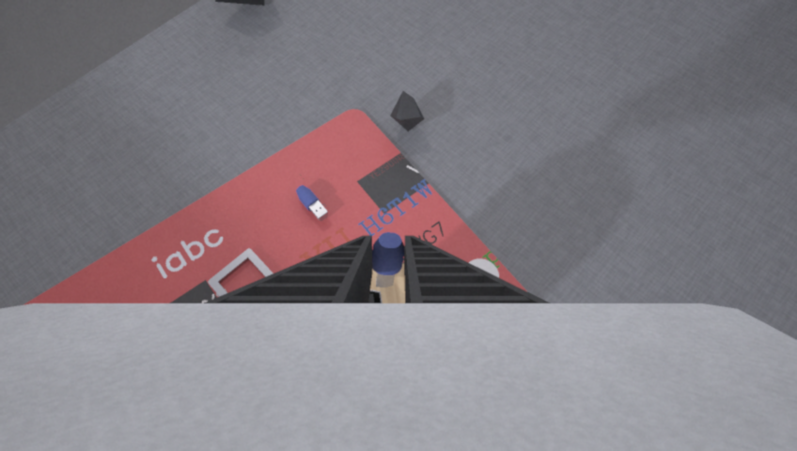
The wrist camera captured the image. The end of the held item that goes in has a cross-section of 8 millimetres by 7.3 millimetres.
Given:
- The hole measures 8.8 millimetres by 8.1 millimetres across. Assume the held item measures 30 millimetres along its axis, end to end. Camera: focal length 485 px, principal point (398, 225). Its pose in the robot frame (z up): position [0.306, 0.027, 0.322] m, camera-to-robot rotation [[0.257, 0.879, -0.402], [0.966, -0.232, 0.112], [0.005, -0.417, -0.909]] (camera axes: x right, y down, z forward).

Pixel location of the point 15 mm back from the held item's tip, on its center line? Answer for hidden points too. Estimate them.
(387, 260)
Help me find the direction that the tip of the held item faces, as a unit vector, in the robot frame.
[0.18, -0.14, -0.97]
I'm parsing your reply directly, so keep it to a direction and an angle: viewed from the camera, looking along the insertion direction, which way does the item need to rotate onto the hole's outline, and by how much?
counterclockwise 10°
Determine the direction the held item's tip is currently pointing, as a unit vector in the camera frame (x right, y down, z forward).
[-0.09, 0.60, 0.80]
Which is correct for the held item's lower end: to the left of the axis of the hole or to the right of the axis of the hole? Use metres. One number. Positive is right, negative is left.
0.0067
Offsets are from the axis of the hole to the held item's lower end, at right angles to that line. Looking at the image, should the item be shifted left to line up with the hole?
Yes
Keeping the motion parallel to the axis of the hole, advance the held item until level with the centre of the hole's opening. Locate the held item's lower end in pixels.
(384, 282)
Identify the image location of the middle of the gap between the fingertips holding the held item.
(388, 254)
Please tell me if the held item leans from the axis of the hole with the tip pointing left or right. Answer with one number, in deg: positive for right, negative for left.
-7
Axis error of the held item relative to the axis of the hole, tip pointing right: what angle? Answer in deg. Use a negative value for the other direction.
-7
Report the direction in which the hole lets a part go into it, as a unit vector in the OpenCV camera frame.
[-0.01, 0.42, 0.91]
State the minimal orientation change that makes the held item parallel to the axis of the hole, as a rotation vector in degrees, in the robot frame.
[8, 10, 0]
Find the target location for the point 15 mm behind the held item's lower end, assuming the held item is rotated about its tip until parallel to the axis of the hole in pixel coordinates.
(383, 267)
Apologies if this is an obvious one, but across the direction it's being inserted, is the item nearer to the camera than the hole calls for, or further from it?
further
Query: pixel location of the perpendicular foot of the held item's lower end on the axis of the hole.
(370, 297)
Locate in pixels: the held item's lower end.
(384, 279)
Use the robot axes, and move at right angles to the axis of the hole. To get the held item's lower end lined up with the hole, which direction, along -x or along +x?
+x
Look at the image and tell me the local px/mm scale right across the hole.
2.3
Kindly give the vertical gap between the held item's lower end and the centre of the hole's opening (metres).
0.0046 m
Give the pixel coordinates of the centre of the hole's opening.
(371, 300)
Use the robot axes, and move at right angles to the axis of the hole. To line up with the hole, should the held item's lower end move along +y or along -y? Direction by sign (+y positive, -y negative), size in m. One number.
-0.0076
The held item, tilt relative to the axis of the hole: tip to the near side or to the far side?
Near side
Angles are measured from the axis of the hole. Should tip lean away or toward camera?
away
